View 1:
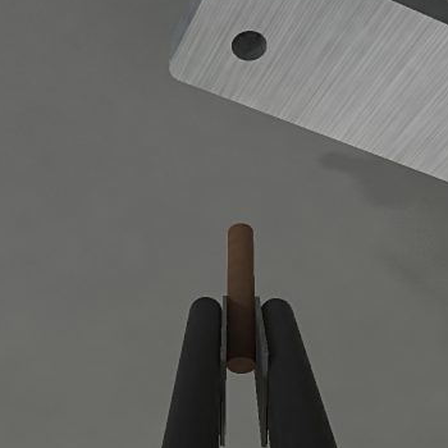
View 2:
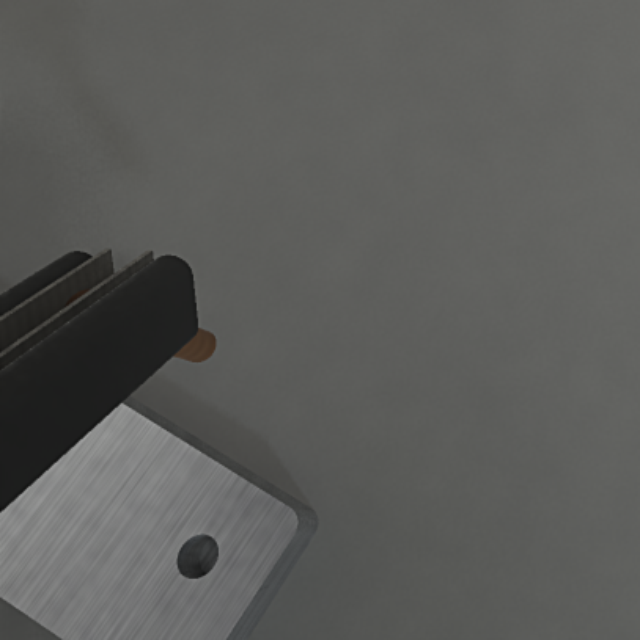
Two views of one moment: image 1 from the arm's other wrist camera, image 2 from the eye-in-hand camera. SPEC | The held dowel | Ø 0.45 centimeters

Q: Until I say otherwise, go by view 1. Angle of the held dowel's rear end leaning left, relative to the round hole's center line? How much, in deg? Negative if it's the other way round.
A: 0
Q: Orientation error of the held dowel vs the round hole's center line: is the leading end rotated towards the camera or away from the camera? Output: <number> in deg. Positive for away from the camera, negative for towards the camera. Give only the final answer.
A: 0
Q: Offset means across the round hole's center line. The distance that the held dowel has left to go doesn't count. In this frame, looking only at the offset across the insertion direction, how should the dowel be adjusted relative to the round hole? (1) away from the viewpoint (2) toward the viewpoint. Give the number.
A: 2
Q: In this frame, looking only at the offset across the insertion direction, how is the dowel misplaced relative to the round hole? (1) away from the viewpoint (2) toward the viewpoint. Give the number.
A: 1
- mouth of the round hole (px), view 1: (249, 46)
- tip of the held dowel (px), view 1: (240, 232)
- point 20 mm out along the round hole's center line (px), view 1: (250, 125)
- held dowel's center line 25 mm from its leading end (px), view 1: (241, 352)
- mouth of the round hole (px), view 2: (197, 556)
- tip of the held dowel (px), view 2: (200, 346)
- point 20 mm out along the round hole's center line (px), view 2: (119, 561)
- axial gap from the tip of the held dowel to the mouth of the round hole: 16 mm
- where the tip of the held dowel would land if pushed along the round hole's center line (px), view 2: (251, 363)
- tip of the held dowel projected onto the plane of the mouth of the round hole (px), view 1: (240, 167)
